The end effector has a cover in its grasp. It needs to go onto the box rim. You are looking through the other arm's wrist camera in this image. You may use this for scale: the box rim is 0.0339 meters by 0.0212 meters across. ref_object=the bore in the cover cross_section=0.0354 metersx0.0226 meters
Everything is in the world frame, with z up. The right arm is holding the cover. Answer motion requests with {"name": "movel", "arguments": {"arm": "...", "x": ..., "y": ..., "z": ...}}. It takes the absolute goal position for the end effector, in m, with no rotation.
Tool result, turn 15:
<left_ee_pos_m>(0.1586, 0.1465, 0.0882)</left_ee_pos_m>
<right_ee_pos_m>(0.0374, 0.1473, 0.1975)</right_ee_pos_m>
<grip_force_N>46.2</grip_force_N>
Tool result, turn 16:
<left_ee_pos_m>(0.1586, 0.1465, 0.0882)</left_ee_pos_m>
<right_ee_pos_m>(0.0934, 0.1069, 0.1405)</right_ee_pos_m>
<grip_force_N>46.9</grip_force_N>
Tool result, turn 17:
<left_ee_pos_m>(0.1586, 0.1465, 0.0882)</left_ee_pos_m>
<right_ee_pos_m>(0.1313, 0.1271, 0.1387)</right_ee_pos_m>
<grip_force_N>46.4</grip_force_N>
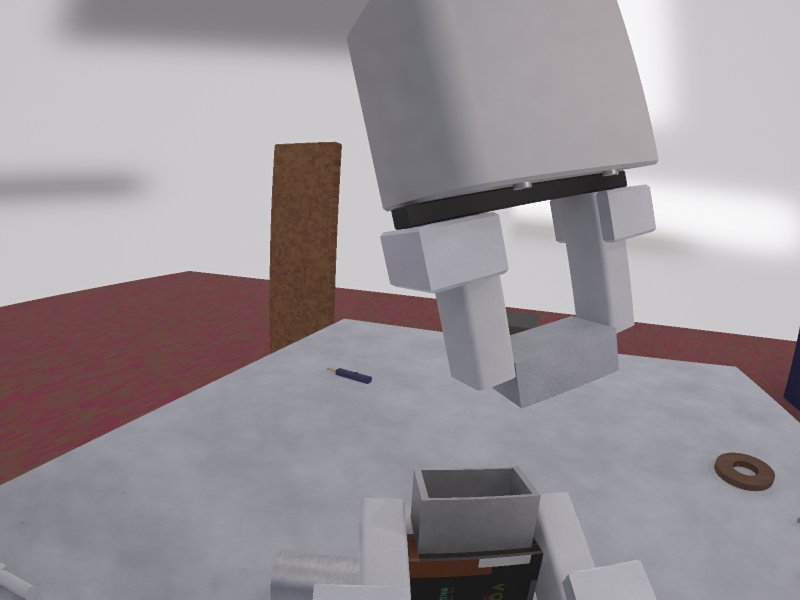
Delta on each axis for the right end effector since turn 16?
(0.0379, 0.0202, -0.0018)
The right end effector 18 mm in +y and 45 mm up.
{"name": "movel", "arguments": {"arm": "right", "x": 0.1313, "y": 0.1451, "z": 0.1837}}
